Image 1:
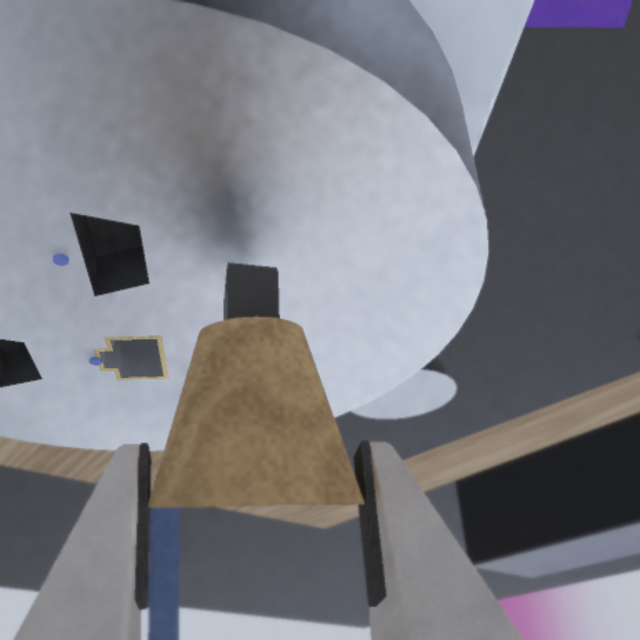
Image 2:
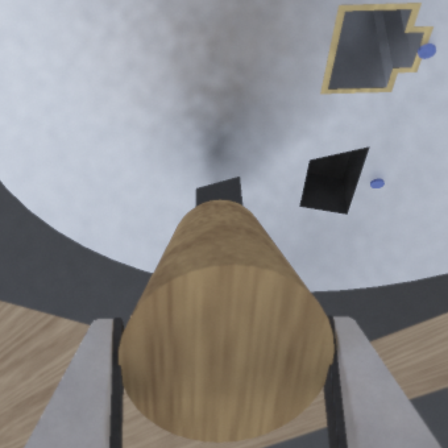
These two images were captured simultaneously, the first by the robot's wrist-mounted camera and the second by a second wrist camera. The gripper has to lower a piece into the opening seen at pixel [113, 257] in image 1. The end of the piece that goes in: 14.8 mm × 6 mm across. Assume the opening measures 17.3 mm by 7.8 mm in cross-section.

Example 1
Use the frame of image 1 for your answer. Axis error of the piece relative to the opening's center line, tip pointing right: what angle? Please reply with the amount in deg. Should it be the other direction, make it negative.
-1

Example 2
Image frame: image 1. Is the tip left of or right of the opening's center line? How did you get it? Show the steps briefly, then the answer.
Tip at (249, 280), opening at (113, 257)
Gap along the axis ≈ 4.6 mm
Pushed straight in, it lands at (248, 250)
Its miss has a component of 134.3 px right
Scale that way ≈ 7.97 px/mm
Offset = 134.3 / 7.97 = 16.9 mm
Answer: right

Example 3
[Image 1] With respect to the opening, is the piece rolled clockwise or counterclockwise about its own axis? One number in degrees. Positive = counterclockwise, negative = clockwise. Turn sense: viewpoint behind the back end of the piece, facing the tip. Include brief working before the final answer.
Across its tip, its midline runs from (226, 280) to (272, 280)
Matched to the opening, that would run from (226, 281) to (272, 280)
So it's rolled about 2° clockwise
Answer: -2

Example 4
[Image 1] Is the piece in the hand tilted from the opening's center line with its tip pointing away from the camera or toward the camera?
toward

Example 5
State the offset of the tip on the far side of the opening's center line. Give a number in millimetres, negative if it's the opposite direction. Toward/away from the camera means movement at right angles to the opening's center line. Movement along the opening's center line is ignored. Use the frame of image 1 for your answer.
-1.8
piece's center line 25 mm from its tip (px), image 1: (253, 485)
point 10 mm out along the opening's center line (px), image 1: (110, 324)
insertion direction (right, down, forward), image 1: [-0.01, -0.91, 0.42]
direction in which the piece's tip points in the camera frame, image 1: [-0.02, -0.99, 0.12]
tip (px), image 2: (215, 215)
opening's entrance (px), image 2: (330, 183)
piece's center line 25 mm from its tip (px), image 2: (224, 350)
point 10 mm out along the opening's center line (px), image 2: (338, 243)
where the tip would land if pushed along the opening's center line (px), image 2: (214, 189)

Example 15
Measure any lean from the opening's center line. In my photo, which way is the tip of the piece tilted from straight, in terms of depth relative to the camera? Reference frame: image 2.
Away from the camera

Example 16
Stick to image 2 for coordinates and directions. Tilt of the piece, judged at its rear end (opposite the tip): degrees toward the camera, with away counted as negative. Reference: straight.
18°
